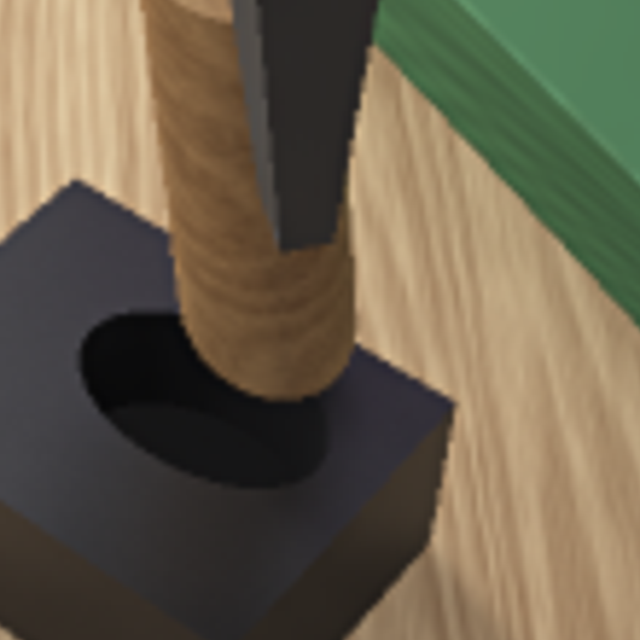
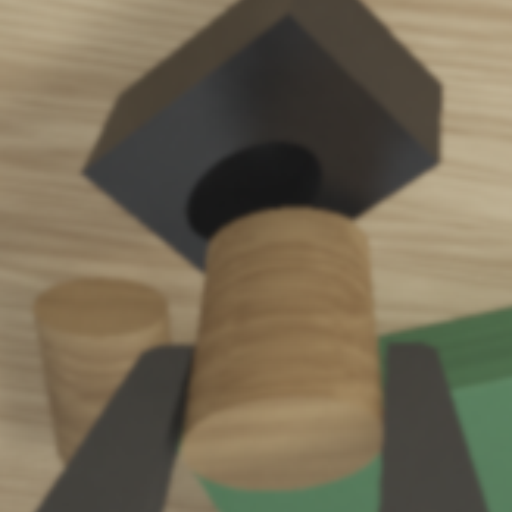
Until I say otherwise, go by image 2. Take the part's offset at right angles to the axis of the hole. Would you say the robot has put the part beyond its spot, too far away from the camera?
Yes
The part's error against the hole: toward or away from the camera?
Away
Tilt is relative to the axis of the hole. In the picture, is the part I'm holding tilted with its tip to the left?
Yes
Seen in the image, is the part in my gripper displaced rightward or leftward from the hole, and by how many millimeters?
Rightward, 8 mm
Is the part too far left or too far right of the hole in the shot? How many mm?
Right, 8 mm
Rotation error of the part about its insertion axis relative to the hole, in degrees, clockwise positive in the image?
+39
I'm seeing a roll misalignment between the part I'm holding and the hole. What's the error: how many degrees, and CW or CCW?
39° CW
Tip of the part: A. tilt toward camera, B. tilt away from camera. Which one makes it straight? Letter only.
A
